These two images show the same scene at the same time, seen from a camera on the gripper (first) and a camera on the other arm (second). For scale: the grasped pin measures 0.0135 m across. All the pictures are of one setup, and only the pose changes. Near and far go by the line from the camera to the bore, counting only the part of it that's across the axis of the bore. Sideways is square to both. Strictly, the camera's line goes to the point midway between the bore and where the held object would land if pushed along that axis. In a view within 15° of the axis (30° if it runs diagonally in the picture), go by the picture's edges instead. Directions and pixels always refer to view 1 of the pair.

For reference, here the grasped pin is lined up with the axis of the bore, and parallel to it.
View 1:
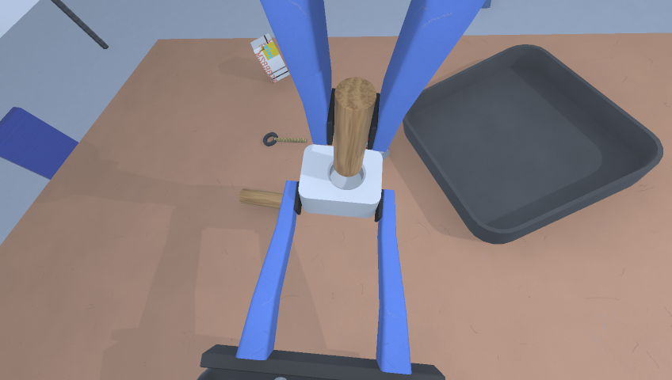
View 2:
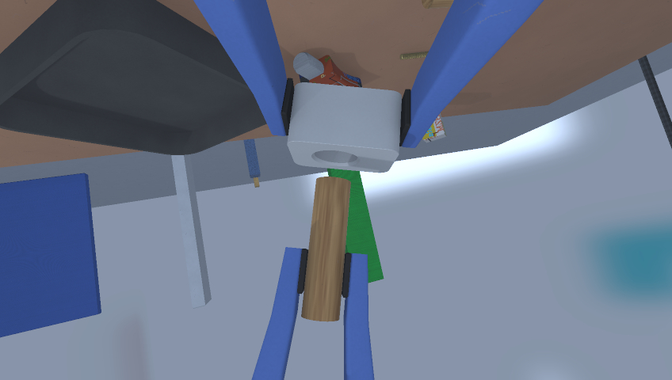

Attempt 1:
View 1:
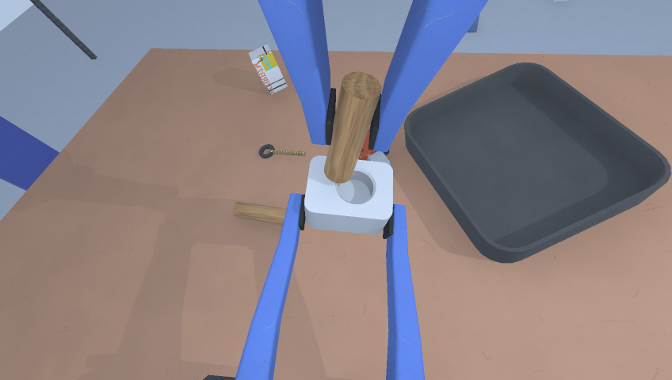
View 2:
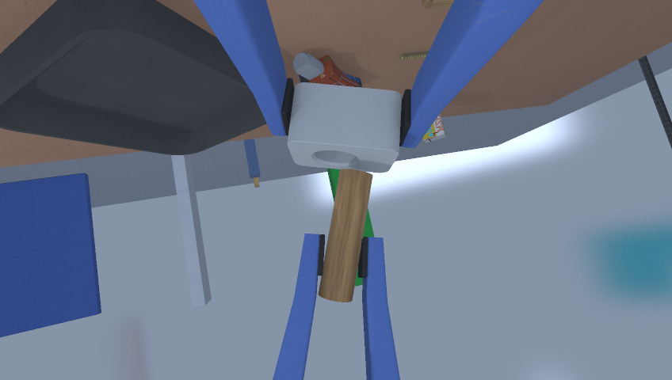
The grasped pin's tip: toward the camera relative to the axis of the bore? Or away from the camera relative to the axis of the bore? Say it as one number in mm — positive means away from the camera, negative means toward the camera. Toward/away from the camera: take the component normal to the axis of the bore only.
4
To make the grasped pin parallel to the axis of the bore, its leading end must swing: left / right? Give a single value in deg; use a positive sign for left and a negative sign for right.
-4
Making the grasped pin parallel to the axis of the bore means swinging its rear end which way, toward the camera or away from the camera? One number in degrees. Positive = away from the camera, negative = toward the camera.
-7
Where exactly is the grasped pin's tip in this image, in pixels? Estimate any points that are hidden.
[338, 171]

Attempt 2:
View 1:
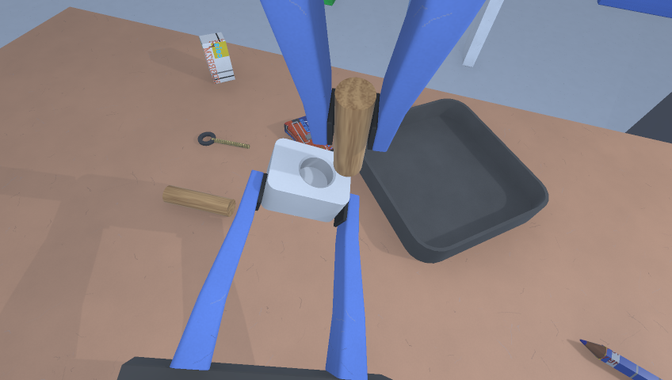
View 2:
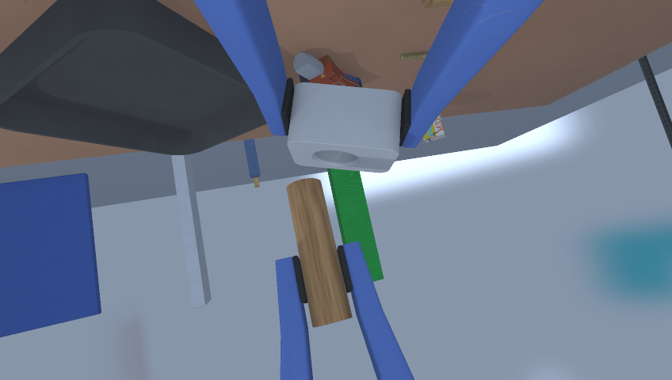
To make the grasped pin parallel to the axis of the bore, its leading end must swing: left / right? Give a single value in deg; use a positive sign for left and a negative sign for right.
14
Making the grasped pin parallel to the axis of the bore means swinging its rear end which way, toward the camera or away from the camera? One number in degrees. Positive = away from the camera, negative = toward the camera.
15
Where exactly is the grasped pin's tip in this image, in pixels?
[347, 163]

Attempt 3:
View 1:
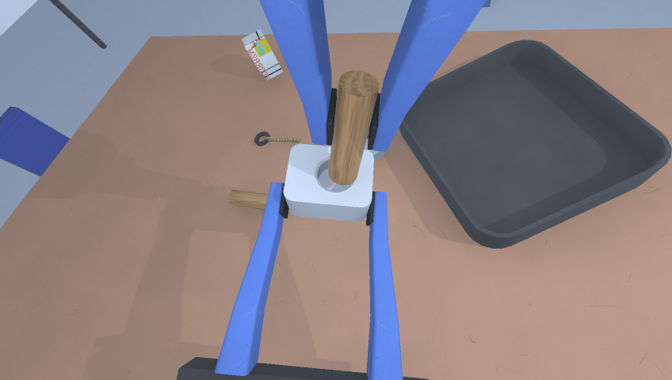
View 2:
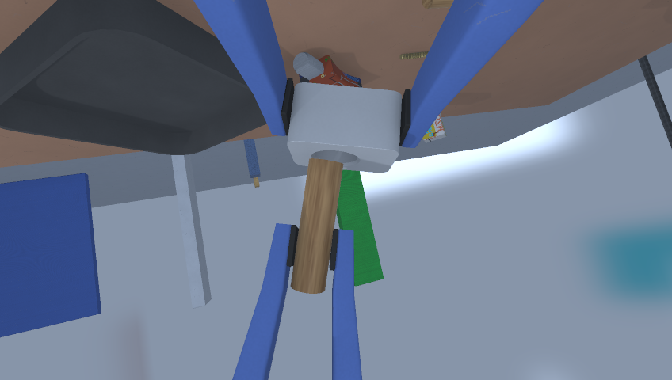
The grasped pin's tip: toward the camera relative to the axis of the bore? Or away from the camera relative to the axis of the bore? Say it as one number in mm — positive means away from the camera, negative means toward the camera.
0
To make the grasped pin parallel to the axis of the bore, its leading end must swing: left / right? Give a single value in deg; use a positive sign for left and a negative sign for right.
-3
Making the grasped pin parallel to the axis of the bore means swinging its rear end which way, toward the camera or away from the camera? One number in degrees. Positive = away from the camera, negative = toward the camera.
-12
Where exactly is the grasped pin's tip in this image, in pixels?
[343, 173]

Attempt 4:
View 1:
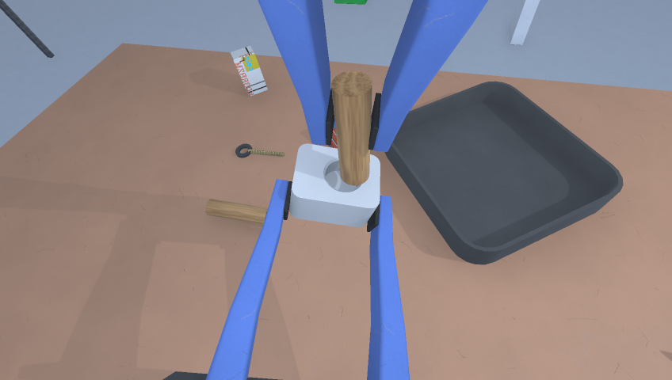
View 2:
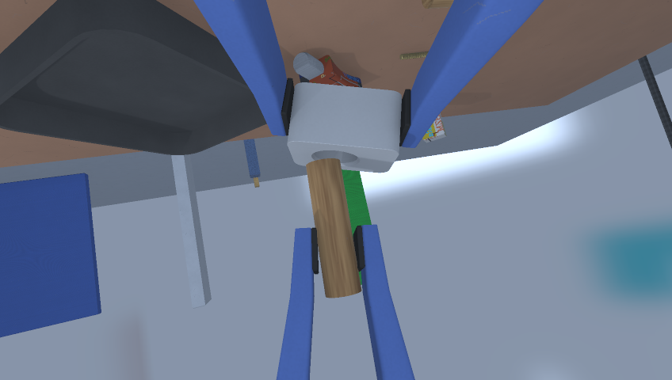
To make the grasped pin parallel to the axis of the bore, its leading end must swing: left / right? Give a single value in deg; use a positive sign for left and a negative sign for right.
15
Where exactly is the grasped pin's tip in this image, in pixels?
[354, 173]
